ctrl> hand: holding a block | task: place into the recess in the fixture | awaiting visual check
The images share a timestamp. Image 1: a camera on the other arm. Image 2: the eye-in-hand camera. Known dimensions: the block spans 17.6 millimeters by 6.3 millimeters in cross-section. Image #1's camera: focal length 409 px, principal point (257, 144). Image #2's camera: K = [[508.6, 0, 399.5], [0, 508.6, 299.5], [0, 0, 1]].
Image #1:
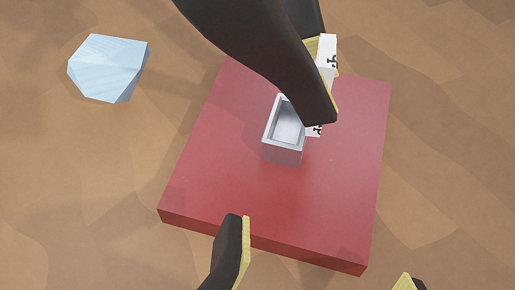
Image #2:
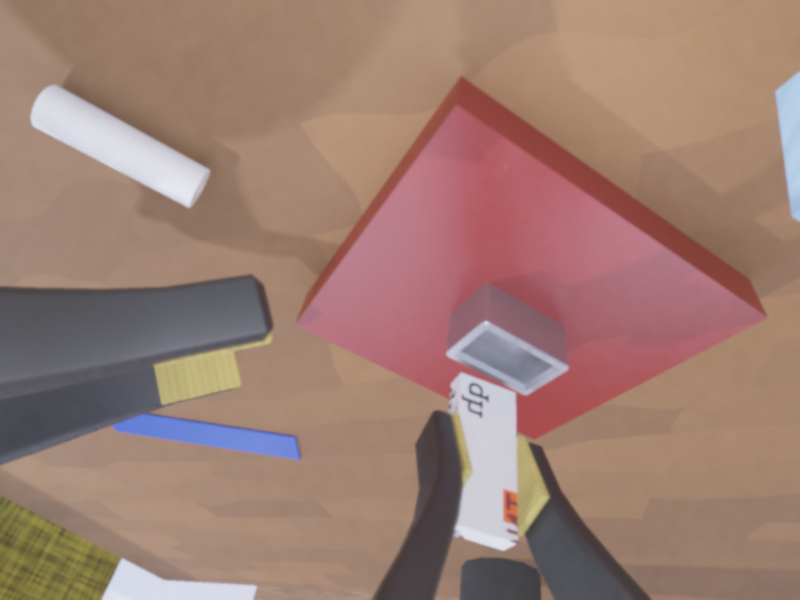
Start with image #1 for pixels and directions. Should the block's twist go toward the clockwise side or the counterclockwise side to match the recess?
clockwise

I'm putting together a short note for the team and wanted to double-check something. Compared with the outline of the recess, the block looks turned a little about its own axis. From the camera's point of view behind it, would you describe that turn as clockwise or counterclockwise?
Counterclockwise

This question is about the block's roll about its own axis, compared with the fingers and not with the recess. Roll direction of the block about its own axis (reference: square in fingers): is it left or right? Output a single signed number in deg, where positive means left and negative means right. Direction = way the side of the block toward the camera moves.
0

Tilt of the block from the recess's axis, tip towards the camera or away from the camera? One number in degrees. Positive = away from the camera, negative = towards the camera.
0

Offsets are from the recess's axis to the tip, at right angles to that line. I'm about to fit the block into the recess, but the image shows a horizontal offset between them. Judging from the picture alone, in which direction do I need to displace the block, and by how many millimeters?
Left, 10.7 mm.

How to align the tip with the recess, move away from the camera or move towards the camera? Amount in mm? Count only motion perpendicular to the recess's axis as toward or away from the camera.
0.8 mm away

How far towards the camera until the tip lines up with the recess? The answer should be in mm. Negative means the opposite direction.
-0.8
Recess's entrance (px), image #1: (289, 119)
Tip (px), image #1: (313, 120)
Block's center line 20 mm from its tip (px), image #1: (319, 90)
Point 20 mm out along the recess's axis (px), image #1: (292, 90)
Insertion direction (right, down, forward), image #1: [-0.01, 0.56, 0.83]
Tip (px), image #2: (483, 387)
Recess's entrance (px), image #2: (506, 362)
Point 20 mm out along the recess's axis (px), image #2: (507, 424)
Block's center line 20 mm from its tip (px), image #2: (480, 450)
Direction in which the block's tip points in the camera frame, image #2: [0.14, -0.71, 0.69]
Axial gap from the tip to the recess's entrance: 3.1 mm
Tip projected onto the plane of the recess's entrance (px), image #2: (483, 379)
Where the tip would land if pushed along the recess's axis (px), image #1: (312, 125)

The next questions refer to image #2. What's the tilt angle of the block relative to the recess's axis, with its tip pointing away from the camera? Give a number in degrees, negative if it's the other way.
0
